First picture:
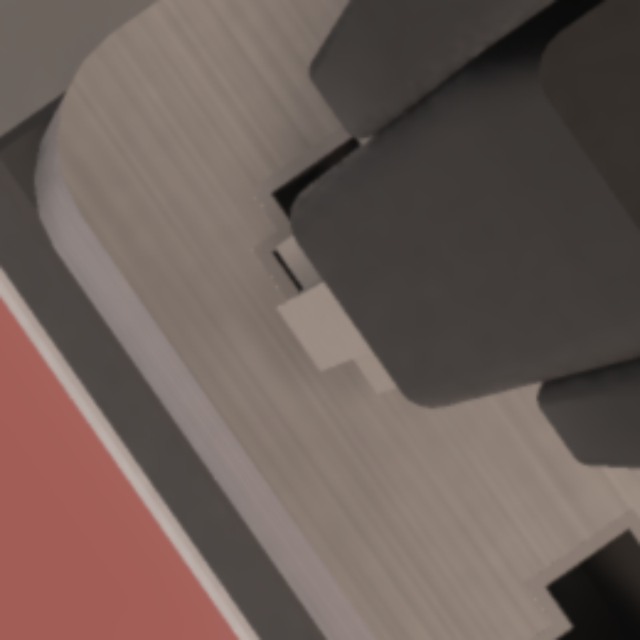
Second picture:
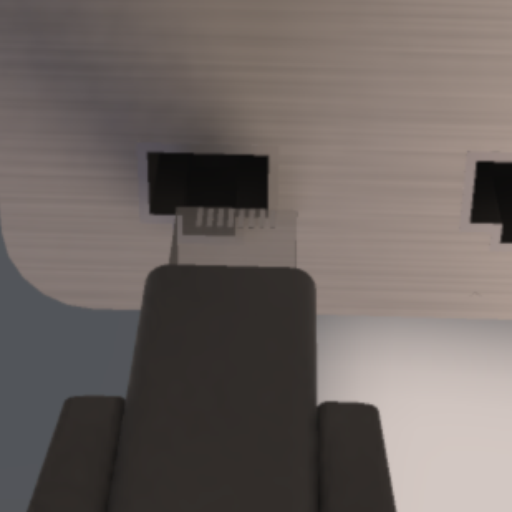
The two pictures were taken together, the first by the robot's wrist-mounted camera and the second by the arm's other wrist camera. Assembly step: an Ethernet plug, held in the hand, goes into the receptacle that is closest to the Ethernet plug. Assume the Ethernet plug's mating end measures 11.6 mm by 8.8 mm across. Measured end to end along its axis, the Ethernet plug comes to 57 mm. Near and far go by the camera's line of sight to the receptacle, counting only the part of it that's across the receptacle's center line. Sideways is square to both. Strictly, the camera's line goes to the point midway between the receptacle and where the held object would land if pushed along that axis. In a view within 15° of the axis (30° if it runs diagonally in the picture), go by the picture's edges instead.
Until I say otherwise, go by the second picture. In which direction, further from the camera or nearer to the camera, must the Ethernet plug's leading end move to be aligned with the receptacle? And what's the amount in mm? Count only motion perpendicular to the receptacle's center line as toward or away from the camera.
2.9 mm nearer
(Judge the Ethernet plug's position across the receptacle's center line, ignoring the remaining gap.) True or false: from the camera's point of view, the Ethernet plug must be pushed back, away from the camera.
False
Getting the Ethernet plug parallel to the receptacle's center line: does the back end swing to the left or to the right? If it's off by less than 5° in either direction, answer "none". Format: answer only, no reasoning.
none
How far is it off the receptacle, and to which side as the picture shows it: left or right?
3.3 mm to the right
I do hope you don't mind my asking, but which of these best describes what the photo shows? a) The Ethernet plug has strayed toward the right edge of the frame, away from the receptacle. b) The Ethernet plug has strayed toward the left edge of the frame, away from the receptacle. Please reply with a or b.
a
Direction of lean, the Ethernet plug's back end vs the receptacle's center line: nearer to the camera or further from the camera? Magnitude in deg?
0°
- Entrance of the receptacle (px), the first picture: x=363, y=236
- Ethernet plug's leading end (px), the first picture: x=367, y=292
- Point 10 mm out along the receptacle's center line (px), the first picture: x=401, y=213
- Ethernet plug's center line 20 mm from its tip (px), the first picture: x=453, y=248
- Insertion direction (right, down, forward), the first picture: [0.00, 0.01, 1.00]
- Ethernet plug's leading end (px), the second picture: x=236, y=237
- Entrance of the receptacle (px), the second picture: x=208, y=185
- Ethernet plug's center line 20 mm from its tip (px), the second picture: x=228, y=350
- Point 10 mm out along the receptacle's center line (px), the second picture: x=202, y=234
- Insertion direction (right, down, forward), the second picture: [0.00, -0.60, 0.80]
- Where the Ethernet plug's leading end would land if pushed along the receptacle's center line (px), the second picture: x=238, y=214
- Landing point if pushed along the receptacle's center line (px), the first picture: x=350, y=300
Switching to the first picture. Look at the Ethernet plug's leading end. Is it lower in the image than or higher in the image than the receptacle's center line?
Lower
